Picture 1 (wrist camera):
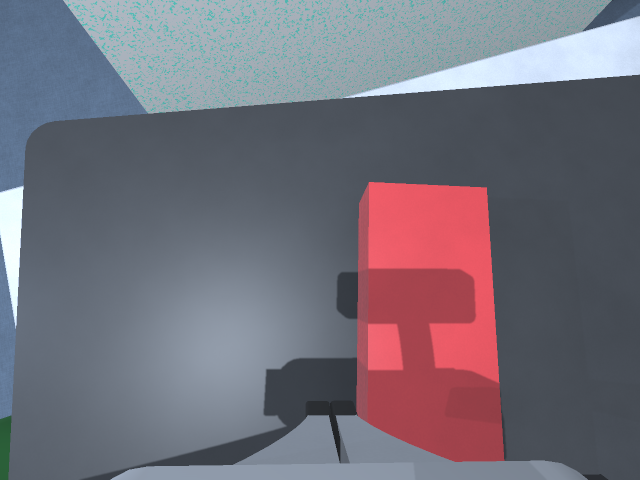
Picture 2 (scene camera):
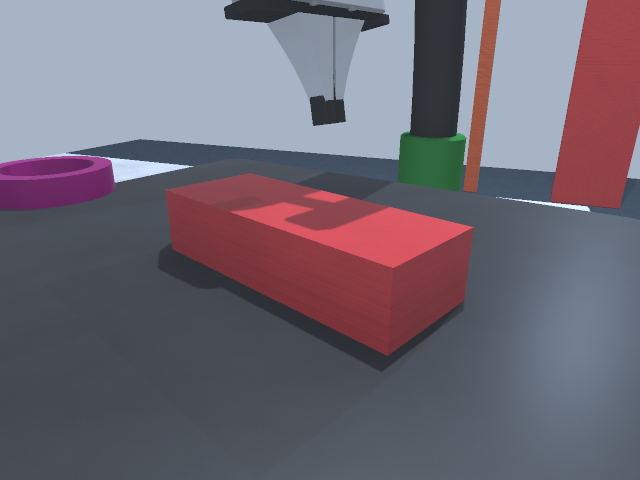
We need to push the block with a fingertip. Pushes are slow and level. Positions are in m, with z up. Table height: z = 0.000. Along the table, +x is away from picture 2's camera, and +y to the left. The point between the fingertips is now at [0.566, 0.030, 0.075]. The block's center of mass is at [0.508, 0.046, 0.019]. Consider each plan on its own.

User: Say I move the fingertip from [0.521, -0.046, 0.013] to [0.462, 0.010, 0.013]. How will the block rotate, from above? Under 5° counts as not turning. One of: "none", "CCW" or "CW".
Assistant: CW

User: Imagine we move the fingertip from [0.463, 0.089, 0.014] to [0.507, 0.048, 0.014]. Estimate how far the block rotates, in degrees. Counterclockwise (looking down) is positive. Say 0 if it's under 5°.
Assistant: 0

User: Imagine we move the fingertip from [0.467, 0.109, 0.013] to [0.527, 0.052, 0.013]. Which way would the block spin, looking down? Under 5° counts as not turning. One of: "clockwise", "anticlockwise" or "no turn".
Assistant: clockwise
